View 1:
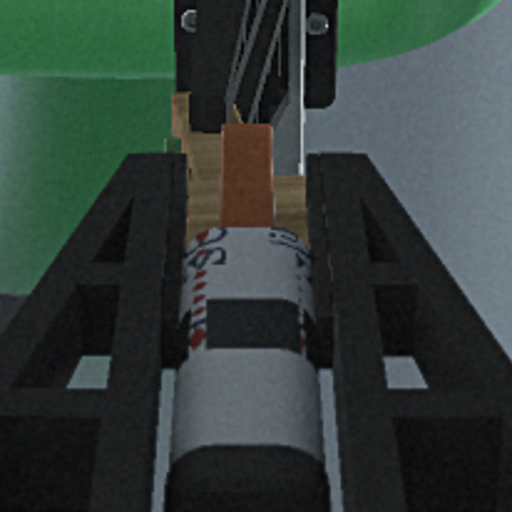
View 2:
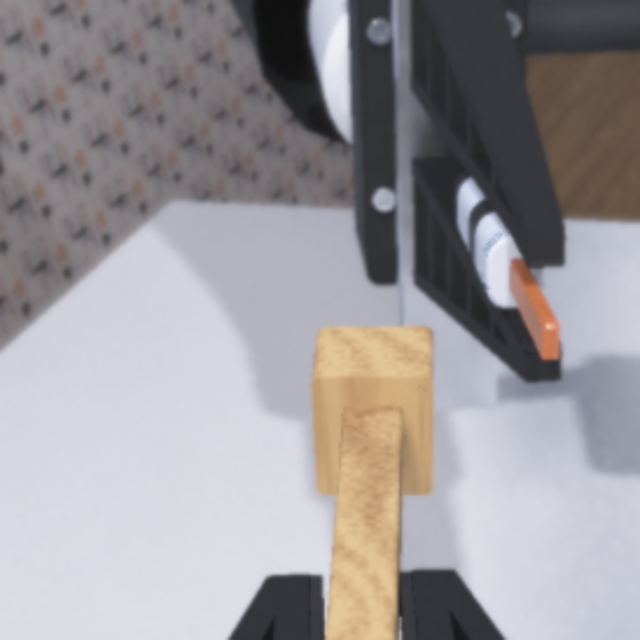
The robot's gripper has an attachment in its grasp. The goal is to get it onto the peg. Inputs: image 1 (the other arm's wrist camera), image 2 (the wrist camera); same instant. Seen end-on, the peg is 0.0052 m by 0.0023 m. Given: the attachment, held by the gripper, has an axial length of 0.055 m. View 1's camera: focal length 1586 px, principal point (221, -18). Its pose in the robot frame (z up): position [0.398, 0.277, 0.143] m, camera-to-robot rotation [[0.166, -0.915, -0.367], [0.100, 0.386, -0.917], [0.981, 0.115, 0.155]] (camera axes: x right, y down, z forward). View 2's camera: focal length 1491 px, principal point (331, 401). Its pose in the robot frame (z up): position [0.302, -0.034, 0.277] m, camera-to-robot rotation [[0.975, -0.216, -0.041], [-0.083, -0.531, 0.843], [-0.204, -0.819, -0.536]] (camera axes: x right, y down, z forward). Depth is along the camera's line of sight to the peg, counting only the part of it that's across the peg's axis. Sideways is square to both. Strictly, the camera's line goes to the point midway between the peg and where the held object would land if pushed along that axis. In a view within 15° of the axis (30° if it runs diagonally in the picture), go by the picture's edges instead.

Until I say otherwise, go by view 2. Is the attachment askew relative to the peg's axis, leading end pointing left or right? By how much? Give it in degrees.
9° right

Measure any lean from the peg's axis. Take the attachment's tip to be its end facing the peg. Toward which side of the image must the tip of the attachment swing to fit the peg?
Left

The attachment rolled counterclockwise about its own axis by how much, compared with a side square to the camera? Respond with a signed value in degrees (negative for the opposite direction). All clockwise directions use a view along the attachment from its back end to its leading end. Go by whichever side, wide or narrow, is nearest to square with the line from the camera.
4

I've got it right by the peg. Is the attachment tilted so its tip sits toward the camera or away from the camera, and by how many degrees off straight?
Tip toward the camera, 6°

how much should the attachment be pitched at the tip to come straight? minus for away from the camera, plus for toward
-6°

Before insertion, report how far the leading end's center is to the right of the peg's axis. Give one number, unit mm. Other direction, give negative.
-22.5

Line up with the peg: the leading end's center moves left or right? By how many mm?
22.5 mm right

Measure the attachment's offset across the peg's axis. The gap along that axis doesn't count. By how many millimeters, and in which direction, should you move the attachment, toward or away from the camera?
8.4 mm away from the camera

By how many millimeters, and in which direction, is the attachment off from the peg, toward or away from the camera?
8.4 mm toward the camera

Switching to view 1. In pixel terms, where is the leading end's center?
(256, 269)

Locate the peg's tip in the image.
(246, 131)

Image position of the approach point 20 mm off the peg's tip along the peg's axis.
(246, 51)

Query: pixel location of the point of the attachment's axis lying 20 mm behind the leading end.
(232, 203)

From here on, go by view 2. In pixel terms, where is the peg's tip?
(551, 343)

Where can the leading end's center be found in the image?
(376, 384)

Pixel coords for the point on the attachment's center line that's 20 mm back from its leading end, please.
(371, 482)

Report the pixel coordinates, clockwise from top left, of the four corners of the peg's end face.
(547, 329), (557, 328), (556, 357), (546, 358)

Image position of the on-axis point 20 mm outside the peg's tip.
(585, 410)

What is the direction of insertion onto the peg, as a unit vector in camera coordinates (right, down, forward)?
[-0.07, -0.43, 0.90]

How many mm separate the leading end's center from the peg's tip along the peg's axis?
11.1 mm

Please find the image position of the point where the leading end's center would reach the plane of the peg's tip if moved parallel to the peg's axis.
(368, 347)

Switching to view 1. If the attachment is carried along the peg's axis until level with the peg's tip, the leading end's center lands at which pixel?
(256, 324)

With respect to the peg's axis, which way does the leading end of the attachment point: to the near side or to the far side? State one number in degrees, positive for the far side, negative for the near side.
-7

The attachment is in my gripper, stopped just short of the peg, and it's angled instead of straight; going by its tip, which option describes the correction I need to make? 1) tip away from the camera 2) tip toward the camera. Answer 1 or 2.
1

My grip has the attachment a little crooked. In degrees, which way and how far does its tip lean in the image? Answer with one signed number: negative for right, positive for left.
-8°
